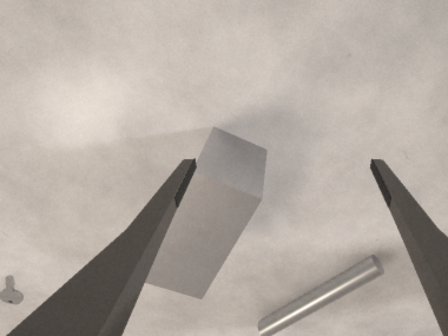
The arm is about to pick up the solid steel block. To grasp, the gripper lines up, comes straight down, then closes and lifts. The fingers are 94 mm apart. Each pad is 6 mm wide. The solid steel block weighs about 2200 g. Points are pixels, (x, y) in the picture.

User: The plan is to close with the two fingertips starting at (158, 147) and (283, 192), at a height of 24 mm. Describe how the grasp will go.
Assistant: It swings in the fingers, since they grip too far from its center of mass.
